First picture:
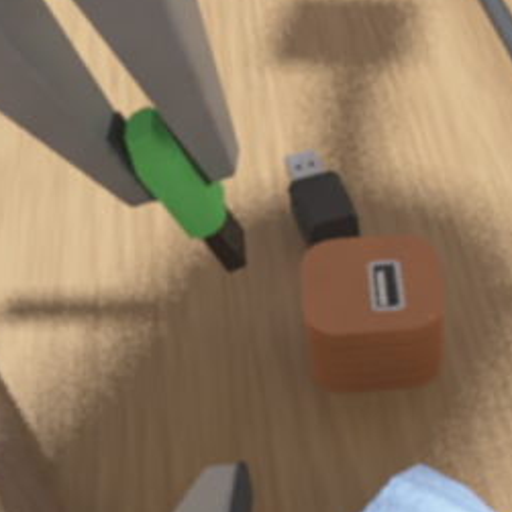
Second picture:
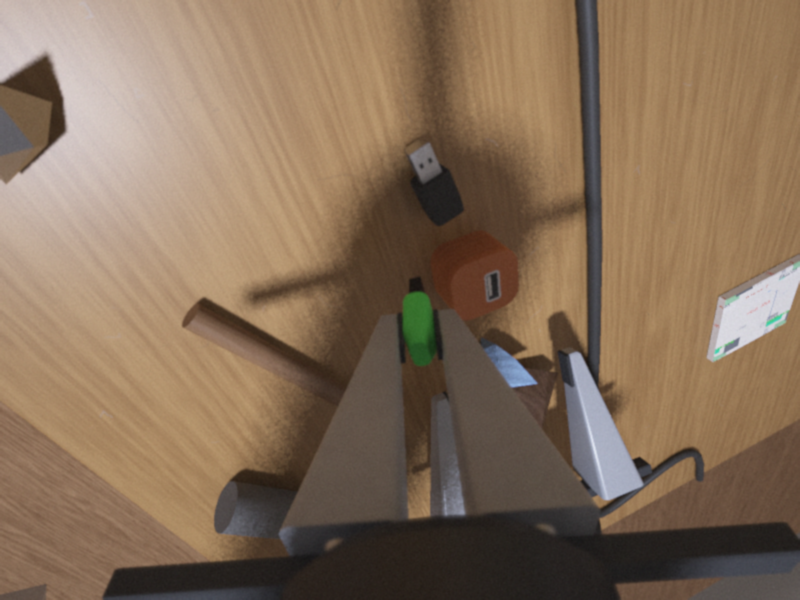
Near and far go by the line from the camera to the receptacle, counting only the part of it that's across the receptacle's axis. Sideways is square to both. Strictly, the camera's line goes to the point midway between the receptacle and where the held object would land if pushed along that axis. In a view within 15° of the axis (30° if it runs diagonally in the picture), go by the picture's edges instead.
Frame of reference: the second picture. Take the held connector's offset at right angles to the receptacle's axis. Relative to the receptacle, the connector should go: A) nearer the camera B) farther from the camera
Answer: B

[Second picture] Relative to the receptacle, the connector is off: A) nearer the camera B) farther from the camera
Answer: A

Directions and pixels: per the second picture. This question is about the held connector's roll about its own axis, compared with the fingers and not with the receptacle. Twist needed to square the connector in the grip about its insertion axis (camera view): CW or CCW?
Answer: CW

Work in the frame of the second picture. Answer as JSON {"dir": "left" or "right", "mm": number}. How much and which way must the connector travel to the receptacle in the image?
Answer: {"dir": "right", "mm": 22}

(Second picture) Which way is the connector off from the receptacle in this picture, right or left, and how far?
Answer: Left, 22 mm

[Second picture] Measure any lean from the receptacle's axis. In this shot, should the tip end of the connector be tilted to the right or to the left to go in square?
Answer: It should be tilted to the left.

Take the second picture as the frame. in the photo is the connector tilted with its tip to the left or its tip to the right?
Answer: right
